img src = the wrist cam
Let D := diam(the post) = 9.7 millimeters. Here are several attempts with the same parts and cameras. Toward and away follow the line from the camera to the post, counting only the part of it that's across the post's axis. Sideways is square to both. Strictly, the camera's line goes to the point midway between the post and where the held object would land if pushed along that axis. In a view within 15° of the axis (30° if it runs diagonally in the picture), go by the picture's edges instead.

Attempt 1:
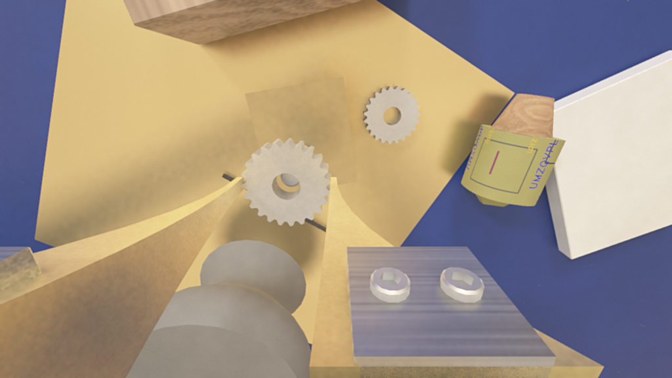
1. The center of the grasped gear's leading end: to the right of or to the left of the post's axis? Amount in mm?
0 mm

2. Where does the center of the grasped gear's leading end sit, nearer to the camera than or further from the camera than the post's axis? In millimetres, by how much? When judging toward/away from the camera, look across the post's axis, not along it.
0 mm

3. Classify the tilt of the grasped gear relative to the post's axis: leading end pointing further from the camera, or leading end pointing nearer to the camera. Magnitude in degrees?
0 degrees

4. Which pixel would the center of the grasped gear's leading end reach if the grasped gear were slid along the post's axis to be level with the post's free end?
(290, 177)

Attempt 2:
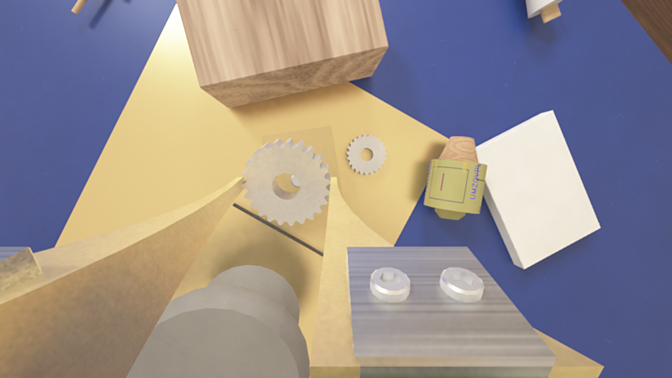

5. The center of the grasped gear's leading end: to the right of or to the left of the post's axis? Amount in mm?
0 mm

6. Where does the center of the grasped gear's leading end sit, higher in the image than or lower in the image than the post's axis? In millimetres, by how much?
higher, 2 mm

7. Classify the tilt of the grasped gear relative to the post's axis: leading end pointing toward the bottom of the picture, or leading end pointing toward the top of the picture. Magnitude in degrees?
up, 18 degrees

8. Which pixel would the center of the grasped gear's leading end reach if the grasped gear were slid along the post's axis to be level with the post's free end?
(297, 177)

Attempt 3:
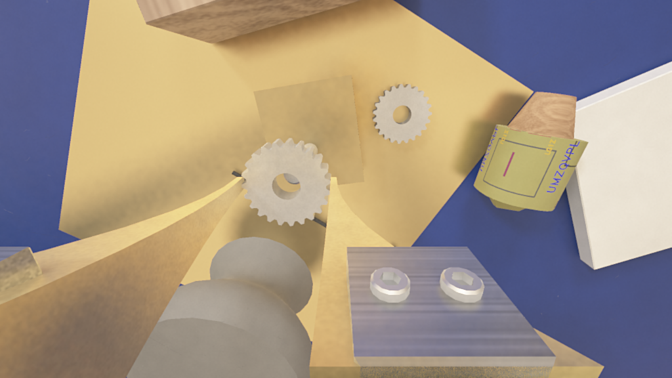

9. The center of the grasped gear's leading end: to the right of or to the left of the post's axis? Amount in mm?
left, 1 mm

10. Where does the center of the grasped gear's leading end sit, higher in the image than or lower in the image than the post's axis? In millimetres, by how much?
lower, 1 mm

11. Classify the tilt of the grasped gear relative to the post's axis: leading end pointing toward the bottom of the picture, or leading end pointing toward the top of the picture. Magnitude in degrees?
0 degrees

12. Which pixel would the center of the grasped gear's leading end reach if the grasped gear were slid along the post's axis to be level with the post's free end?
(290, 178)

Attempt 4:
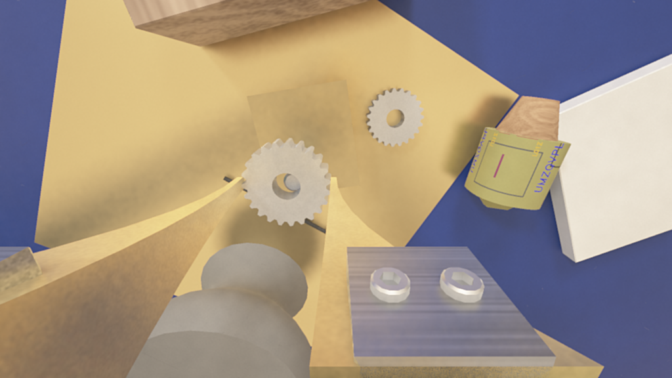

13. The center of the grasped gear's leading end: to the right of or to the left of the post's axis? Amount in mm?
left, 2 mm

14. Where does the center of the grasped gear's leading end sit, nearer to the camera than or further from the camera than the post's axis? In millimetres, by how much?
0 mm

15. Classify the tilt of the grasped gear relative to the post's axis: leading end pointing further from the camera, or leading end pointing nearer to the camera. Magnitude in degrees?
0 degrees

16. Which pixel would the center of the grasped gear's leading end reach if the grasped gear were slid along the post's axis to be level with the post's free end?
(289, 179)

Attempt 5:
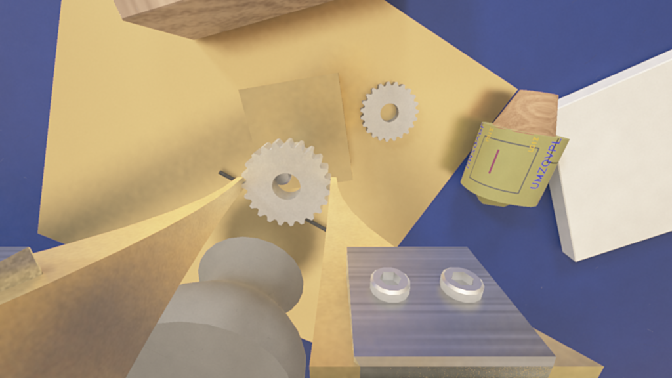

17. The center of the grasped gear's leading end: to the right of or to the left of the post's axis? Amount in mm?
right, 4 mm

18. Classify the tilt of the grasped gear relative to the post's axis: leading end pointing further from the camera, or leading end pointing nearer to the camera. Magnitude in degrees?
further, 1 degree

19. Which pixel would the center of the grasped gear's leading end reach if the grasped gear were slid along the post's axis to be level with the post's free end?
(290, 179)

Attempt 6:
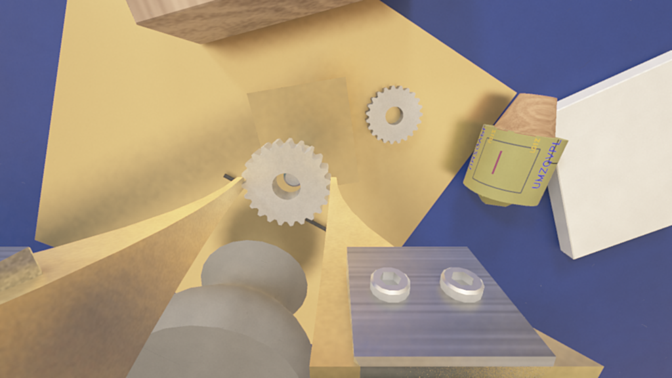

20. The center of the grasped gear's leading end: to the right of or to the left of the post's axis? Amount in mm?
left, 1 mm

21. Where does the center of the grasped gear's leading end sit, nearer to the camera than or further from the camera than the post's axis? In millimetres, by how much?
further, 1 mm

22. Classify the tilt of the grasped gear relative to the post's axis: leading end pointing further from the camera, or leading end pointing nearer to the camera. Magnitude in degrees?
0 degrees

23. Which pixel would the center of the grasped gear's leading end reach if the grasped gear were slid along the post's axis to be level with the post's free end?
(290, 178)

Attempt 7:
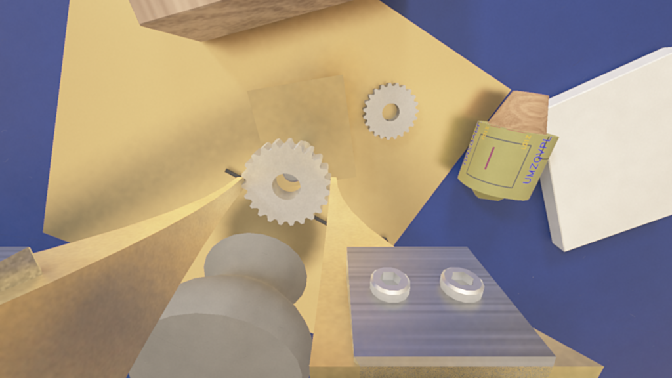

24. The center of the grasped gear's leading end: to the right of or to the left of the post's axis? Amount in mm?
0 mm

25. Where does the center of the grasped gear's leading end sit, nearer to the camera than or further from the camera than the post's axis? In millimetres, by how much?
0 mm

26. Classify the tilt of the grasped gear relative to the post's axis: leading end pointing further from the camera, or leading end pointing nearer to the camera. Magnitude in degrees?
0 degrees

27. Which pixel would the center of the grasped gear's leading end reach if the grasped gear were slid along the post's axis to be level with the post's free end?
(292, 173)

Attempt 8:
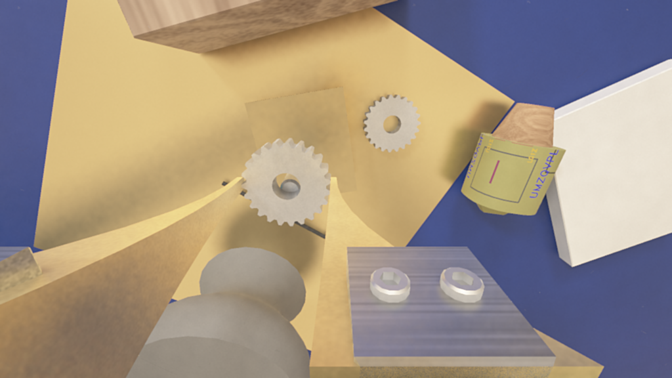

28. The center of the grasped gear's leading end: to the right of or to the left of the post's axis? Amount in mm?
left, 2 mm

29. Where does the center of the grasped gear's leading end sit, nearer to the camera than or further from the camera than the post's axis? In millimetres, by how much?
nearer, 4 mm

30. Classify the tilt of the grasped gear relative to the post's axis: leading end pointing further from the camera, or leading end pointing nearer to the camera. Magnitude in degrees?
0 degrees

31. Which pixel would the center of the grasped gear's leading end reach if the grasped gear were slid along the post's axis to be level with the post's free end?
(289, 179)
